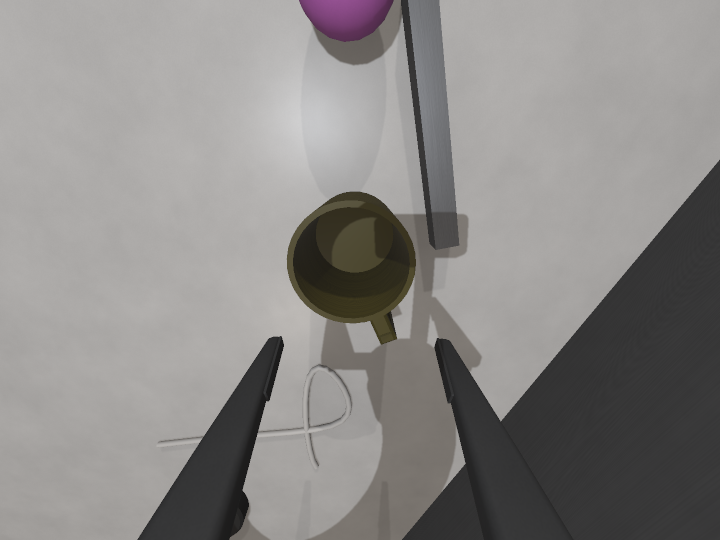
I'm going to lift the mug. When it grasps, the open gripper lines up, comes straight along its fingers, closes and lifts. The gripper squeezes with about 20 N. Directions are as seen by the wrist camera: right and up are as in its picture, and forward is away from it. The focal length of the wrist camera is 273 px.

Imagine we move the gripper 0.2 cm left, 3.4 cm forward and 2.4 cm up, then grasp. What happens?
It's held firmly, and lifts cleanly.

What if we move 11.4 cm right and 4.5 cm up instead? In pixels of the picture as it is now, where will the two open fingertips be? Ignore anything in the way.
(508, 251) and (660, 253)

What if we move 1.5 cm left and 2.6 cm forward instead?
(269, 329) and (397, 330)

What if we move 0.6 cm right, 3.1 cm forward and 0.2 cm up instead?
(306, 323) and (430, 325)

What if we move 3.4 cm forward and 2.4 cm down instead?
(298, 363) and (420, 365)

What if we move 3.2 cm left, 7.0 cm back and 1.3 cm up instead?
(76, 360) and (385, 364)

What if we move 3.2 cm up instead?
(283, 277) and (435, 280)

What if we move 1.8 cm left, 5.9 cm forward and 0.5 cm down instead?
(281, 326) and (387, 327)

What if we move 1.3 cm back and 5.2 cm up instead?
(275, 234) and (443, 237)
